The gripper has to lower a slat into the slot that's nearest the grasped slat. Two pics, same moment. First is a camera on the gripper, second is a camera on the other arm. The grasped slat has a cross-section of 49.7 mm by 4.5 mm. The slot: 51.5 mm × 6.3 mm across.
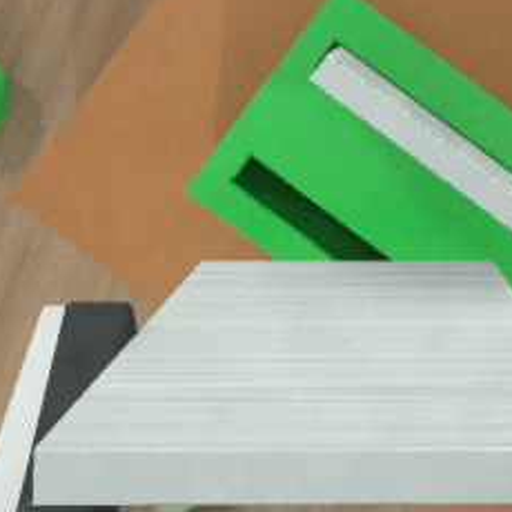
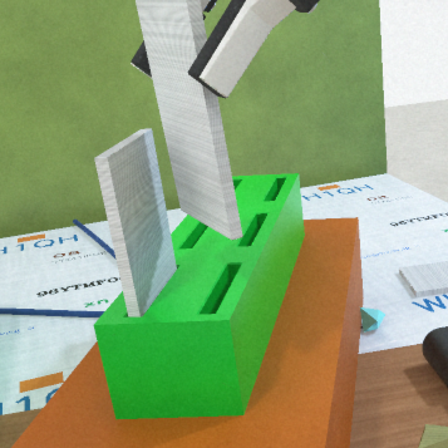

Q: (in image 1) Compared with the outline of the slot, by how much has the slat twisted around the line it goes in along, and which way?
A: Anticlockwise, 36°.
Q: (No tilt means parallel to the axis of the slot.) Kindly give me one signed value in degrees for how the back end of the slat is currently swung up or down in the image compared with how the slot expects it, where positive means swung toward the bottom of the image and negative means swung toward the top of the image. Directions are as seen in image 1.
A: -3°
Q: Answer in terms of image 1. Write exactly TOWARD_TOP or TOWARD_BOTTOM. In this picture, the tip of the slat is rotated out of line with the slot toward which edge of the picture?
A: TOWARD_BOTTOM
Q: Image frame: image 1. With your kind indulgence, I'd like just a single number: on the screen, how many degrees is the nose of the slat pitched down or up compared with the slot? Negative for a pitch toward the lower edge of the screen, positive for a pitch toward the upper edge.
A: -3°
